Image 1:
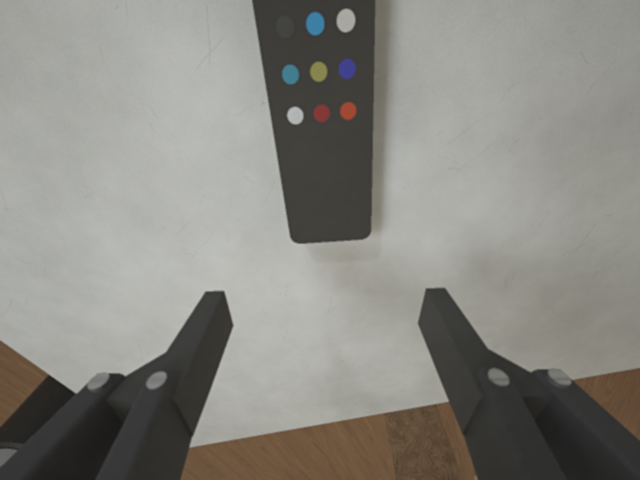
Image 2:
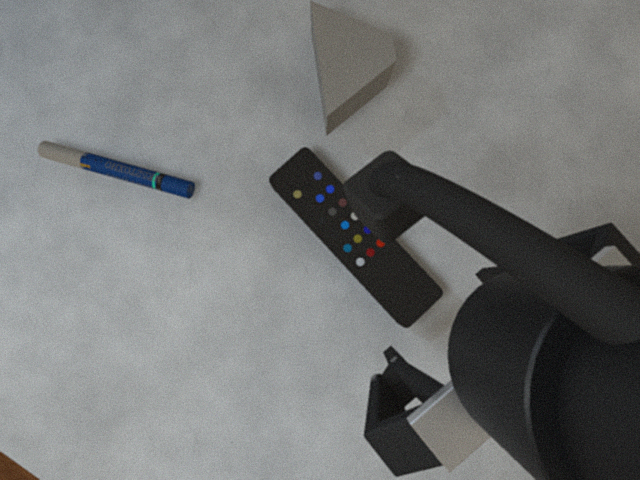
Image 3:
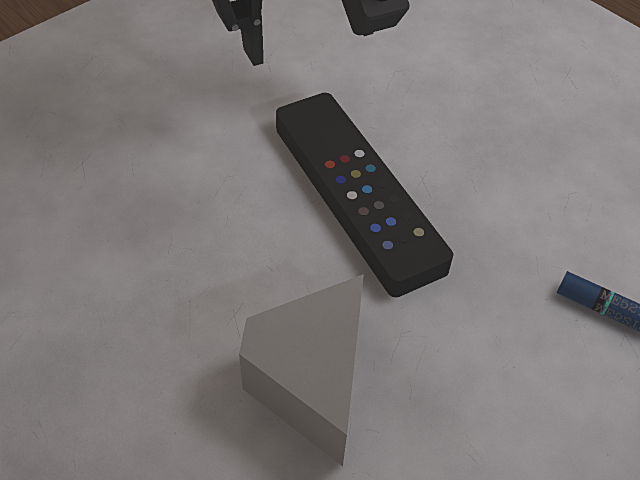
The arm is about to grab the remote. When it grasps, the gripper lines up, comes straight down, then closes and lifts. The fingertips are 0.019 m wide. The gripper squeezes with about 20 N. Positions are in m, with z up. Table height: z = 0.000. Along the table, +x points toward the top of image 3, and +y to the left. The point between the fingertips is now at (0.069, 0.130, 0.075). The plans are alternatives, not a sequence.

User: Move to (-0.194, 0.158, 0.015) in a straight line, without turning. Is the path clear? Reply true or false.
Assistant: false

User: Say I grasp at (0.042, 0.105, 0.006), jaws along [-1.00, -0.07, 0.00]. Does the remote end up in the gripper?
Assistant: No.

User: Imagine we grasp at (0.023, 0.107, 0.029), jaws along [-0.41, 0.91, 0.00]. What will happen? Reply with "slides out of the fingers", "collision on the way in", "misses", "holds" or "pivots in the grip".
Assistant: misses
